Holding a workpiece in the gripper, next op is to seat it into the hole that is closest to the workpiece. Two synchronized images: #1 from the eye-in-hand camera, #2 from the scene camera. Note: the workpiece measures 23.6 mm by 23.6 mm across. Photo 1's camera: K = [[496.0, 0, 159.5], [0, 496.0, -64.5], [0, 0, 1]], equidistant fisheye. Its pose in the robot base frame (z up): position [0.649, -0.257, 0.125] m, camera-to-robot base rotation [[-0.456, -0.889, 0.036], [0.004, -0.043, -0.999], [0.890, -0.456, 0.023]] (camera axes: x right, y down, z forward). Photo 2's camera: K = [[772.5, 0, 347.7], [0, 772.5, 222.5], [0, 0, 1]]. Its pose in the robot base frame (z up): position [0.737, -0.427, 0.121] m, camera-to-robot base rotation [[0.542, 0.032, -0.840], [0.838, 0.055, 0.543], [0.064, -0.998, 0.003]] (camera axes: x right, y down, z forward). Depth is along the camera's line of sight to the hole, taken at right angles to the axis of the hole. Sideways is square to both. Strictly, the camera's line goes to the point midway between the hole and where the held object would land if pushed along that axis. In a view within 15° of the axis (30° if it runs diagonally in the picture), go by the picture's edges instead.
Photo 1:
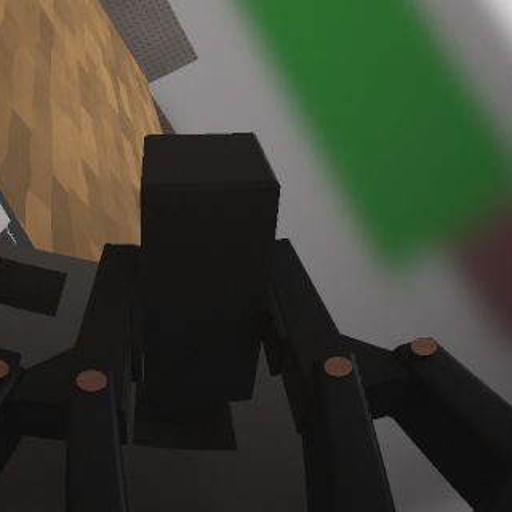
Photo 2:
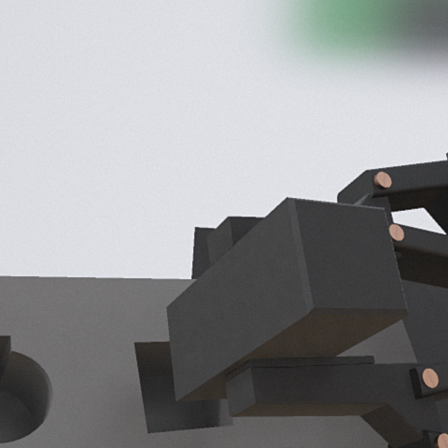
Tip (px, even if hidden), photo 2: (213, 353)
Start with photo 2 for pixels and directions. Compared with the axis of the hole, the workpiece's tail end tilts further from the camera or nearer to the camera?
Nearer
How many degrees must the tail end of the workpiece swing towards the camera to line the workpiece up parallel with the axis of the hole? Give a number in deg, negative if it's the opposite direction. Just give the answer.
-5.7
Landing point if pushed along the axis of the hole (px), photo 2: (188, 387)
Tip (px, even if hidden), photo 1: (195, 370)
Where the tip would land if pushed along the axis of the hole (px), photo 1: (179, 413)
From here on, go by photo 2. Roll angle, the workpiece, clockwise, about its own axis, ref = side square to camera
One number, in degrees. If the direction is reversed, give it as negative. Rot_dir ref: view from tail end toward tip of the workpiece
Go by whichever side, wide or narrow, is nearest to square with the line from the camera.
31.1
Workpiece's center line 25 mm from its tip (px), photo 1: (199, 303)
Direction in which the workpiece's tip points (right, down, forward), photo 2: [-0.55, 0.42, 0.72]
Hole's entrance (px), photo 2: (187, 383)
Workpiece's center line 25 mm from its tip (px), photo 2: (260, 320)
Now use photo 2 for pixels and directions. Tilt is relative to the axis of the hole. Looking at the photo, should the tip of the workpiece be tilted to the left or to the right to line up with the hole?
To the right.
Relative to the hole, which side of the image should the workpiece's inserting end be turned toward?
Right
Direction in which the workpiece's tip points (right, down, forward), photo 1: [0.00, 1.00, 0.00]
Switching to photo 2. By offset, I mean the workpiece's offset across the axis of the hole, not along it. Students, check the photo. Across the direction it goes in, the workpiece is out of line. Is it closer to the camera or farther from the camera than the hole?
Closer
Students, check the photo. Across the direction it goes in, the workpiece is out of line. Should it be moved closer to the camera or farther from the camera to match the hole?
Farther
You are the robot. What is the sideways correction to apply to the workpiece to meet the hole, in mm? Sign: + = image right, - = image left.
-1 mm
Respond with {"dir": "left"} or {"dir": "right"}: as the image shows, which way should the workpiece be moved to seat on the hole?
{"dir": "left"}
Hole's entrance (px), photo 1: (183, 414)
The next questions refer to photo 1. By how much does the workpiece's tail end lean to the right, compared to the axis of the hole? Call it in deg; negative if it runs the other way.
-9.0
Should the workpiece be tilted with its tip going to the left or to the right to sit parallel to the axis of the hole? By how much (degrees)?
9.0° left
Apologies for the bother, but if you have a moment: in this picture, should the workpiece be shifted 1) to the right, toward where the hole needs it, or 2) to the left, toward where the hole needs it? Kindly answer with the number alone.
1
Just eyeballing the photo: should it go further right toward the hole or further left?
It should go further right.
